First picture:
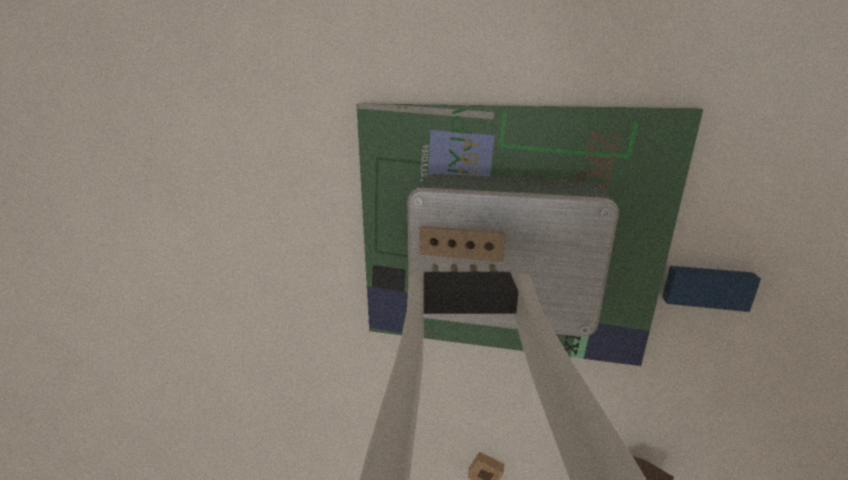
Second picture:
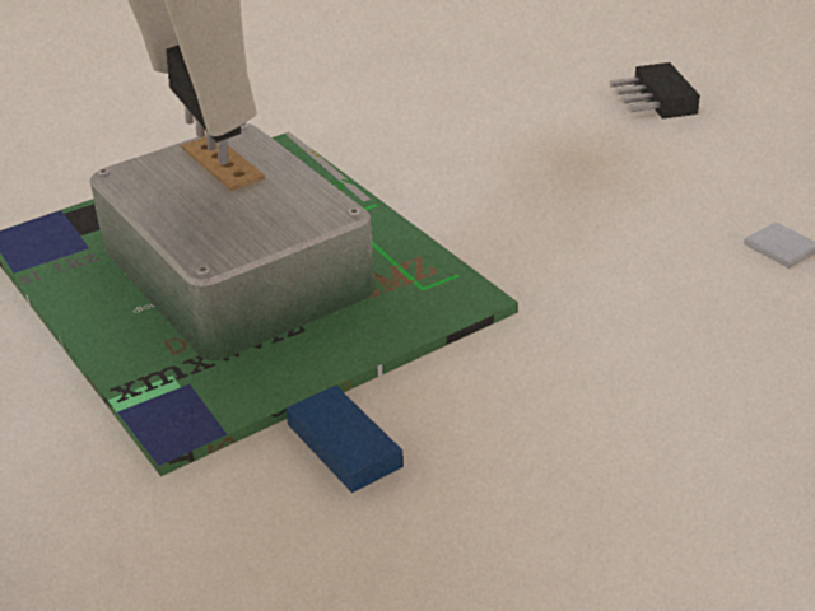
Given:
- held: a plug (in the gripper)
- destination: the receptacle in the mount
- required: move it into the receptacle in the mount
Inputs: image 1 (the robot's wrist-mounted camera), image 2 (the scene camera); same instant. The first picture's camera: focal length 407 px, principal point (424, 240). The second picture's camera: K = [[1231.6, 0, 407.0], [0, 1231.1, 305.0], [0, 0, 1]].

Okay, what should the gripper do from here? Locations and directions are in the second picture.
Swing the plug's back end 4° to the left and 12° further from the camera, pivoting on its leading end. Move the plug 4 mm to the right and 5 mm further from the camera. Then guide it straight in.
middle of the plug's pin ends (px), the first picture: (463, 267)
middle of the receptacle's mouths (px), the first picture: (460, 244)
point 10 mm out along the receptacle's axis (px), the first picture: (457, 253)
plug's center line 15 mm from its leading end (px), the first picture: (466, 284)
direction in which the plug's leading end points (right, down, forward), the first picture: [0.00, -0.38, 0.92]
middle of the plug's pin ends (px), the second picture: (206, 141)
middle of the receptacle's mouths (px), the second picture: (222, 159)
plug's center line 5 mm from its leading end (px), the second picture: (205, 129)
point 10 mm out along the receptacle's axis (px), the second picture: (218, 133)
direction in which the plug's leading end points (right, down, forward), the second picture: [-0.07, 0.69, 0.72]
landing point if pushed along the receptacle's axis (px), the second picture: (210, 167)
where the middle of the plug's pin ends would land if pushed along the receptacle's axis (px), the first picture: (466, 257)
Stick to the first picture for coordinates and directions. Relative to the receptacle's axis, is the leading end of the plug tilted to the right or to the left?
left
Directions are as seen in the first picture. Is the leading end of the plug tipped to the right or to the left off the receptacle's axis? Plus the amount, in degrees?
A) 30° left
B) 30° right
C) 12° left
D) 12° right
C
